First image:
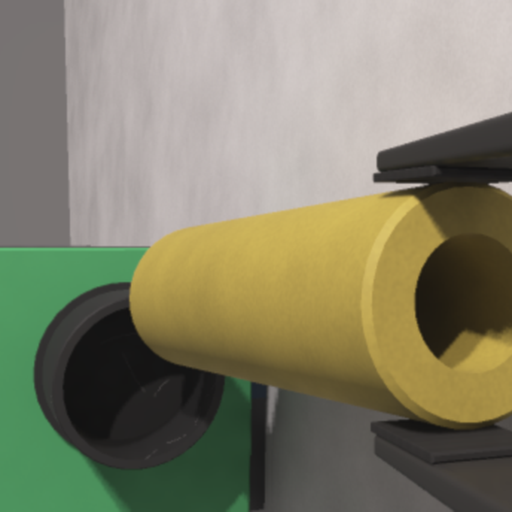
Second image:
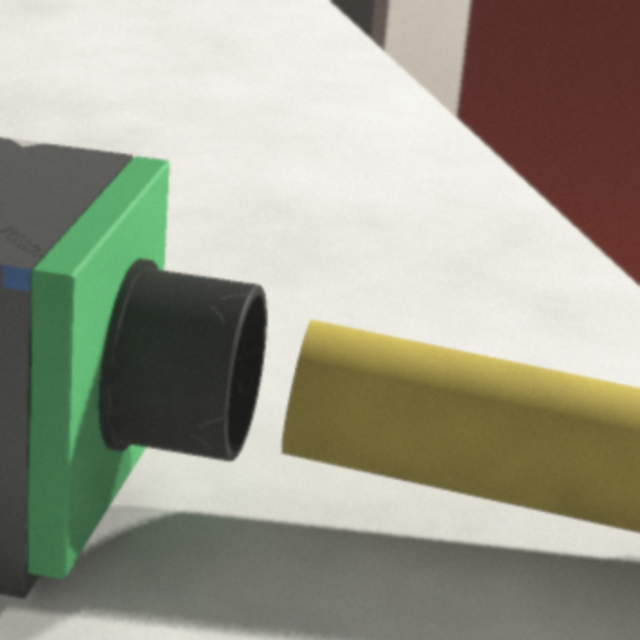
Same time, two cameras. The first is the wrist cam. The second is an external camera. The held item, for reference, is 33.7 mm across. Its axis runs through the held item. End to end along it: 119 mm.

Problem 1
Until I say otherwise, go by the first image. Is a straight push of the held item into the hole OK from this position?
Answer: Not yet. Swing the held item's tail end 5° left and 3° down in the image, pivoting on its leading end. Shift the held item 11.7 mm left and 21.0 mm down in the image. Then push it straight in.
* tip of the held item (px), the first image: [198, 295]
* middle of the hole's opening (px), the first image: [141, 381]
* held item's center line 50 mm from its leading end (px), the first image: [277, 297]
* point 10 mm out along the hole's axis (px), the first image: [149, 387]
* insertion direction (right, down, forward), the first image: [-0.40, 0.08, 0.91]
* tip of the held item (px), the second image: [296, 386]
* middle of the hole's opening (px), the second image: [247, 373]
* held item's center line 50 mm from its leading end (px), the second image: [501, 430]
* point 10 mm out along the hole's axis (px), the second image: [288, 380]
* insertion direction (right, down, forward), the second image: [-0.95, -0.16, 0.27]
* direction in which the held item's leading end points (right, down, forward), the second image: [-0.96, -0.21, 0.19]
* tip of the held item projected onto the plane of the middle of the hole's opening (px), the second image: [263, 381]
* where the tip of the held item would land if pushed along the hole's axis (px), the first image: [190, 293]
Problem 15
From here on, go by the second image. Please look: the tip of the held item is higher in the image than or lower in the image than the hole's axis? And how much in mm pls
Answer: lower, 1.2 mm
